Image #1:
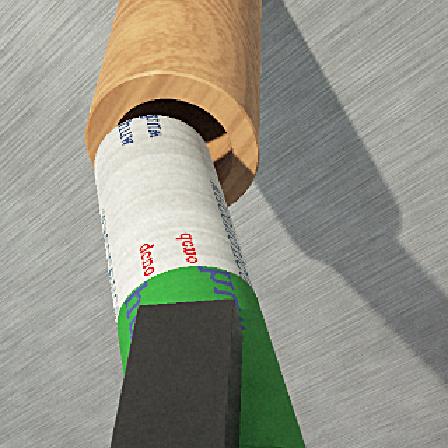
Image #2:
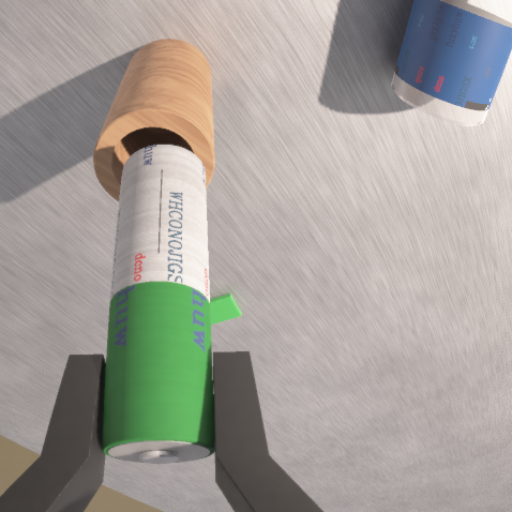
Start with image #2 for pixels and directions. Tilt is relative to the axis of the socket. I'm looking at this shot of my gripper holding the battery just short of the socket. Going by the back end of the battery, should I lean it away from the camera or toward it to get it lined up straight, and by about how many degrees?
Toward the camera, 13°

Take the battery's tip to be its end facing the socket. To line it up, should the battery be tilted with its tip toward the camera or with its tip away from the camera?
Tilt it 13° with its tip away from the camera.

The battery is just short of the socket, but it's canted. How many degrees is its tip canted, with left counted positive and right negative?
+4°

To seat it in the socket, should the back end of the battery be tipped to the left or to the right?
left

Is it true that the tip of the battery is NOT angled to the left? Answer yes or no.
no

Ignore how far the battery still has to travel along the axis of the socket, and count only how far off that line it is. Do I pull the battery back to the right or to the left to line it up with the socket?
left

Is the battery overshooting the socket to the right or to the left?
right

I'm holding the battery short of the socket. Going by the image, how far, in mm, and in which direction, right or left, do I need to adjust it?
3.1 mm, left

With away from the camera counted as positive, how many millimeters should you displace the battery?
2.7 mm

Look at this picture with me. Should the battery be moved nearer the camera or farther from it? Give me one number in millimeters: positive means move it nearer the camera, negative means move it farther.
-2.7 mm
